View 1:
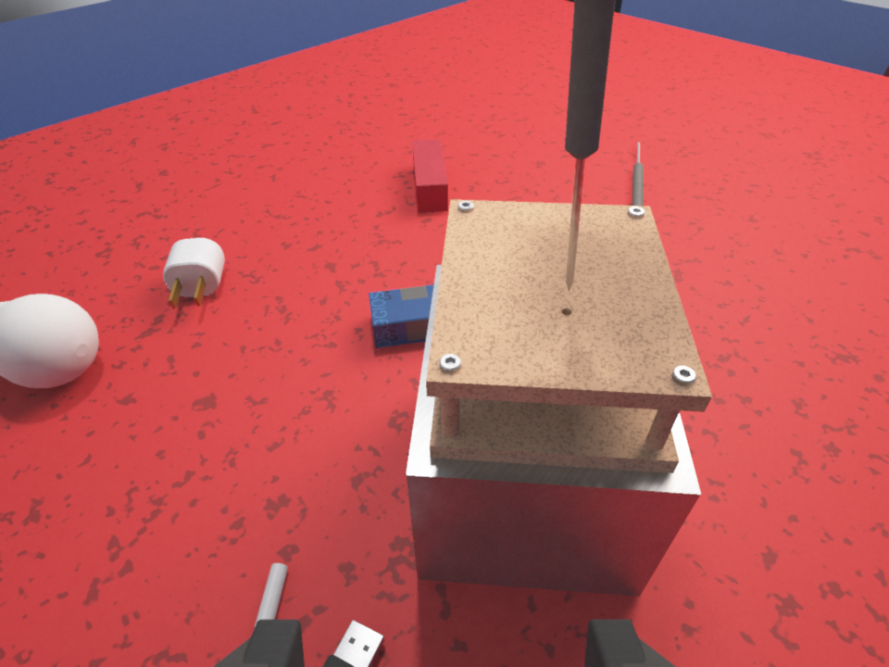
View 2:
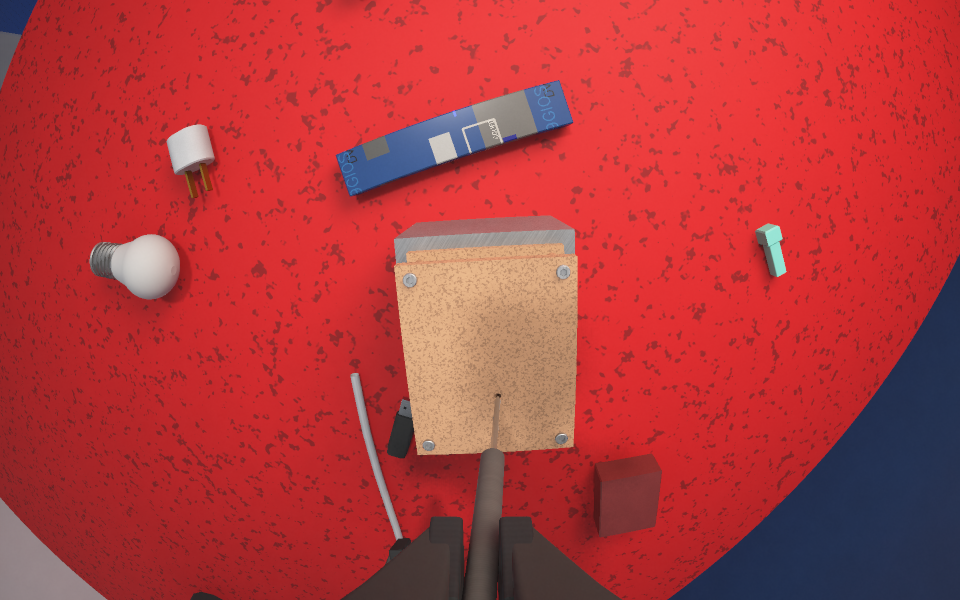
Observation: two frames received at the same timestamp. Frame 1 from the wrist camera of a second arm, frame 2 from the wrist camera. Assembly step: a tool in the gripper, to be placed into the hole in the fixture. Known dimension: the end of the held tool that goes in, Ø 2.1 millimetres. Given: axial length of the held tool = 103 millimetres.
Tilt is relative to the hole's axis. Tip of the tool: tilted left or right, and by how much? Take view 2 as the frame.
Right by 4°
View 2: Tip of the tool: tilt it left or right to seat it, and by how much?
Left by 4°
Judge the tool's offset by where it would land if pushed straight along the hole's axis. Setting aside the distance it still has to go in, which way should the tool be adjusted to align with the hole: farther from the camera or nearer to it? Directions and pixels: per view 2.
Farther
